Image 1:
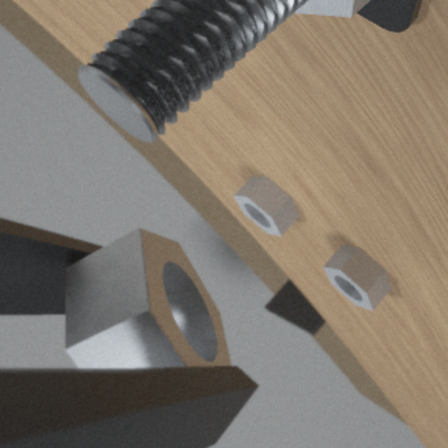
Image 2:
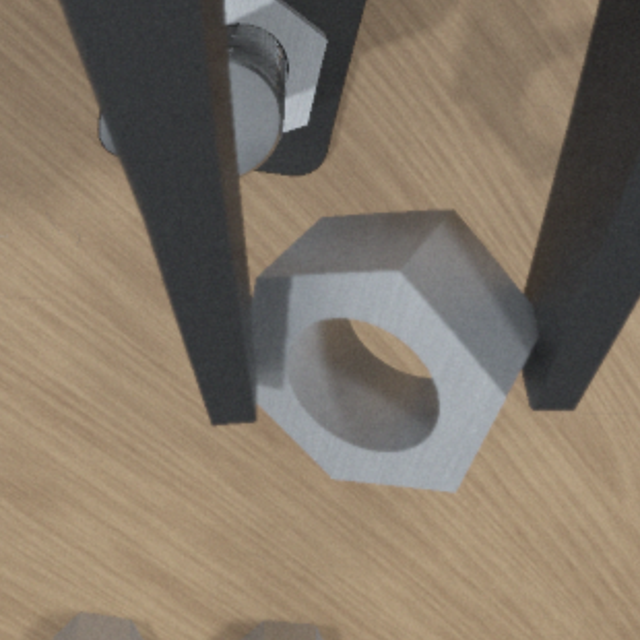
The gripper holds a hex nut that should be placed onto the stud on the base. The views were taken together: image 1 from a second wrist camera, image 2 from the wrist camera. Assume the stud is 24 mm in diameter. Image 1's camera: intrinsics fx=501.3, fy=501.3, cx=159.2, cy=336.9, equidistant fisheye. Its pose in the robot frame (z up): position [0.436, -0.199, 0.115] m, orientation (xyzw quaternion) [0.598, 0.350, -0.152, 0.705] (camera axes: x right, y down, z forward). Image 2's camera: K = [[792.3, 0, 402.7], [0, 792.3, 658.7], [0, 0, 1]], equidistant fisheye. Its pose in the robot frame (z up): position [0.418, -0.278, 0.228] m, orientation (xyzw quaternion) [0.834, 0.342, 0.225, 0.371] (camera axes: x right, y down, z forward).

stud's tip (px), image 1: (114, 107)
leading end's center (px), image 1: (191, 310)
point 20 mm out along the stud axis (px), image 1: (50, 173)
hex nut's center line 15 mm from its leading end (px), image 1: (136, 336)
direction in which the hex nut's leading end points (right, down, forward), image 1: [0.84, -0.38, -0.38]
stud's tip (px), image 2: (213, 122)
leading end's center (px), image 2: (413, 317)
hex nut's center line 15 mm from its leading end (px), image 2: (375, 367)
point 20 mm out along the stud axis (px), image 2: (202, 149)
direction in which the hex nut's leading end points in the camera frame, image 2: [0.38, -0.79, 0.48]
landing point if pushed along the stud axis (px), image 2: (398, 268)
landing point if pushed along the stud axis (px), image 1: (254, 242)
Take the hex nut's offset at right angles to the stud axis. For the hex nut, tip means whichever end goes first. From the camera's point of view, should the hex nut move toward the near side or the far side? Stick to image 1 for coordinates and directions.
Toward the near side.
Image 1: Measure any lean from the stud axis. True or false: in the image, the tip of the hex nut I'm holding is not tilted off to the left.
True
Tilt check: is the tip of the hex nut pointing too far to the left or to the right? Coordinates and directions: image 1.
right
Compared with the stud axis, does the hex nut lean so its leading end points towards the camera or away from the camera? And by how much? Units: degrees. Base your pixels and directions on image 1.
26° towards
